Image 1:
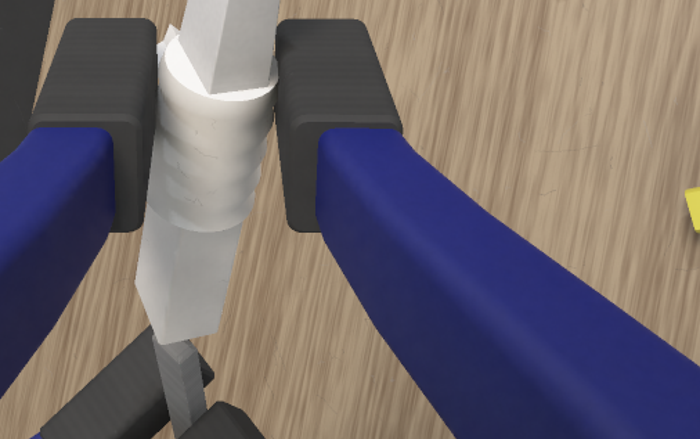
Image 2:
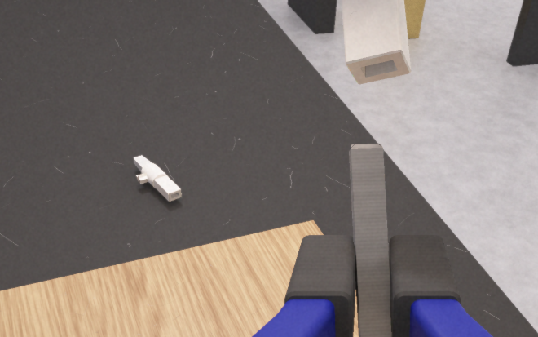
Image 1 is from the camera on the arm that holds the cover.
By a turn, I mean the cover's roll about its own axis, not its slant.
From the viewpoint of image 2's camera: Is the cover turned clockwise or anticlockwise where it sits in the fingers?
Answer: clockwise
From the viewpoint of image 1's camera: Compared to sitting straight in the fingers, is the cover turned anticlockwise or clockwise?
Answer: anticlockwise
